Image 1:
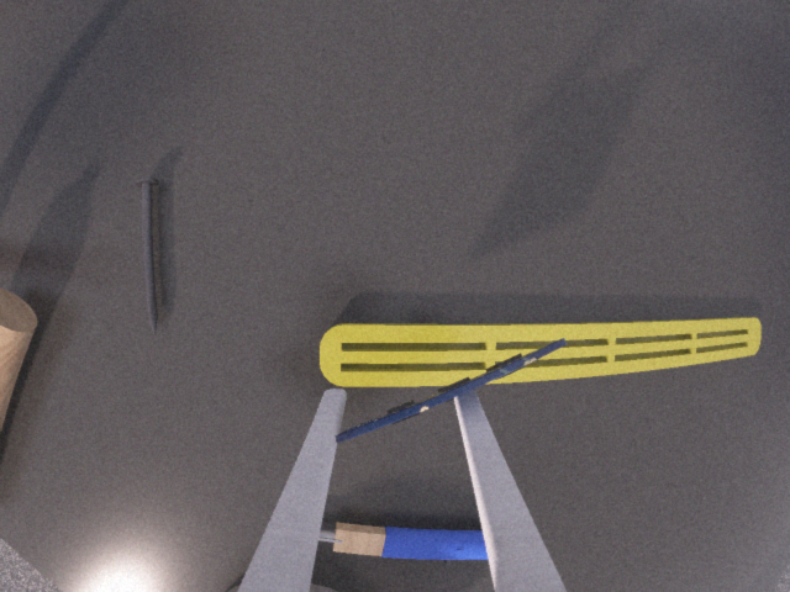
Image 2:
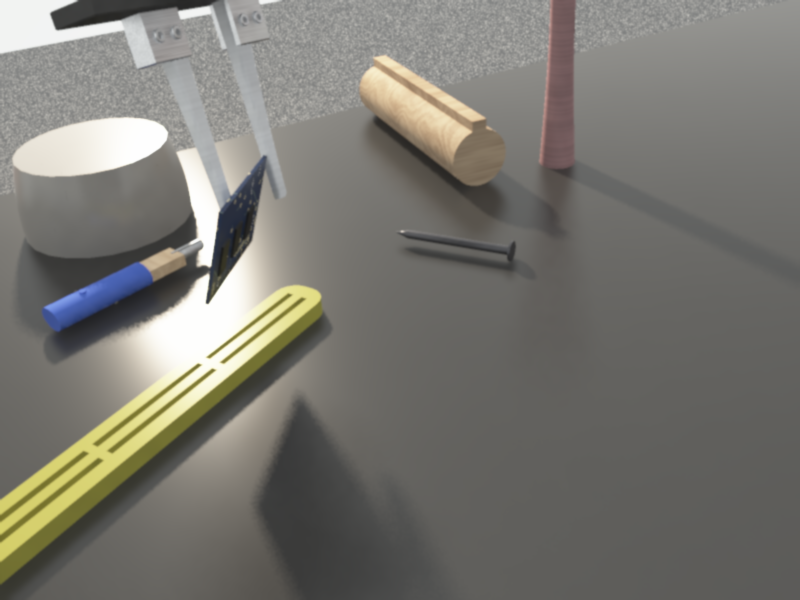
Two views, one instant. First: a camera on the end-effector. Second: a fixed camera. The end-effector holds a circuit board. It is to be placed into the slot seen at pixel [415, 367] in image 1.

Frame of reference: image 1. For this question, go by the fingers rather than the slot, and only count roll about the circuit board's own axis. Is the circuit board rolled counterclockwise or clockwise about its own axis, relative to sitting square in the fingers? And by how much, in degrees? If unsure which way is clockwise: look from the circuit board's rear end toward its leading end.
counterclockwise, 22°
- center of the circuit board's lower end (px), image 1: [437, 396]
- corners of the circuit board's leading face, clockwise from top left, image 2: [248, 240], [251, 241], [209, 304], [205, 303]

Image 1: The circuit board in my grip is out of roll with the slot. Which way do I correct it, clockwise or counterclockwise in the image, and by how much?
Clockwise, by 22°.

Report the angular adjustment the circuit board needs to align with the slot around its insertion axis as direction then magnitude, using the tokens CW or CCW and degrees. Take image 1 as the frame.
CW 22

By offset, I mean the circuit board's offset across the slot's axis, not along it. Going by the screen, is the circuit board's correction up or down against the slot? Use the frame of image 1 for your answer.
The correction is up on the screen.
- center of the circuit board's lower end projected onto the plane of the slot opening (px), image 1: [421, 378]
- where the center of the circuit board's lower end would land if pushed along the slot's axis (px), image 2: [240, 324]
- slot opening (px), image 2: [251, 324]
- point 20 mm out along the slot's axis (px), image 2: [243, 281]
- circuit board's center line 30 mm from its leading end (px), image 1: [451, 393]

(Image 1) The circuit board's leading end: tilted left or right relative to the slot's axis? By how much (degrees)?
right, 7°

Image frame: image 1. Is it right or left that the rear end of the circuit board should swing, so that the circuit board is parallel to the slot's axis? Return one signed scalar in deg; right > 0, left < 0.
7

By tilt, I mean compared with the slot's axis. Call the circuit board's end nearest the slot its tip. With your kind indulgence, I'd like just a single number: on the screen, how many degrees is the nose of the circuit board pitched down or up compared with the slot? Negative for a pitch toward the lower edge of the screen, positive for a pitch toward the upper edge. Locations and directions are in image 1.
-16°
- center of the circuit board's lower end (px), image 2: [229, 270]
